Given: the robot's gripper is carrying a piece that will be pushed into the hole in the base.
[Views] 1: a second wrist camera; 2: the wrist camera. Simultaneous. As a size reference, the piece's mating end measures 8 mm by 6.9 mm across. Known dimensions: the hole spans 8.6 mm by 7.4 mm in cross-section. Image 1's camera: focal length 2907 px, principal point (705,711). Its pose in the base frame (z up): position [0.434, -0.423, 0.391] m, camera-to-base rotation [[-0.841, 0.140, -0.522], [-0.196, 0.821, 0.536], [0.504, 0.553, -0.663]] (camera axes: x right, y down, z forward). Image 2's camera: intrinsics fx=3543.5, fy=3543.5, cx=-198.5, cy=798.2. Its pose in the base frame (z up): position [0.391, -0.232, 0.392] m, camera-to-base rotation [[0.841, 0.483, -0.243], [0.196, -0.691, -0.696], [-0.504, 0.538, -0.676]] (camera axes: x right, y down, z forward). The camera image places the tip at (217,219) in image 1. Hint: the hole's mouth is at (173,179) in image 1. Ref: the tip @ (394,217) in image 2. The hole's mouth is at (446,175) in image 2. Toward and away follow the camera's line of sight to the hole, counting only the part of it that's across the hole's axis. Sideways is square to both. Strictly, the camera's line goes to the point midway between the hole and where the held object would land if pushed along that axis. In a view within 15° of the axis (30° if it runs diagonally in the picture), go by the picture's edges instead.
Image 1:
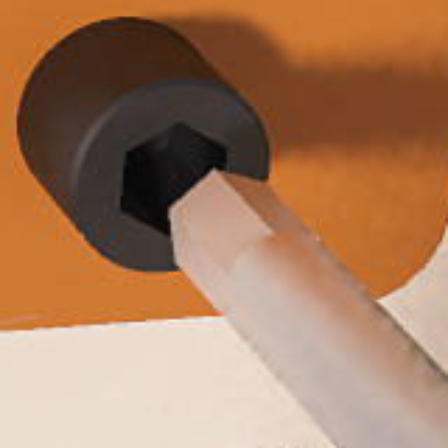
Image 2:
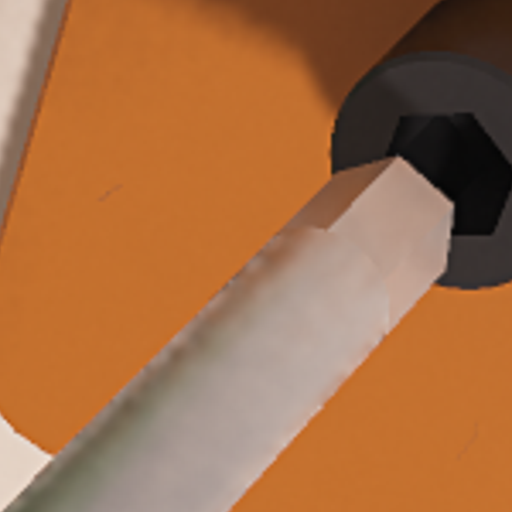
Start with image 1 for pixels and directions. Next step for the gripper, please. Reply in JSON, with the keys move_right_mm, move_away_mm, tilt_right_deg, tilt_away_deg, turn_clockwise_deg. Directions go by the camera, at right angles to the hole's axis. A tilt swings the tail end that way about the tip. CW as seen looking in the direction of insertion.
{"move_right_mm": -0.4, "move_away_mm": -0.4, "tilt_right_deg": 0, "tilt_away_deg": 0, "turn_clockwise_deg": 13}
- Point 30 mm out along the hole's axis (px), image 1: (361,390)
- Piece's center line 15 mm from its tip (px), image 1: (312,323)
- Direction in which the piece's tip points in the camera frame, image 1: [-0.51, -0.55, 0.66]
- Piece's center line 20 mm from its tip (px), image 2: (238,382)
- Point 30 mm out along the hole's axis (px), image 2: (220,425)
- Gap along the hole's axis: 6.2 mm
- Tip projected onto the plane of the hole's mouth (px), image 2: (437,170)
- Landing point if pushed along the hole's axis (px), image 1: (182,179)
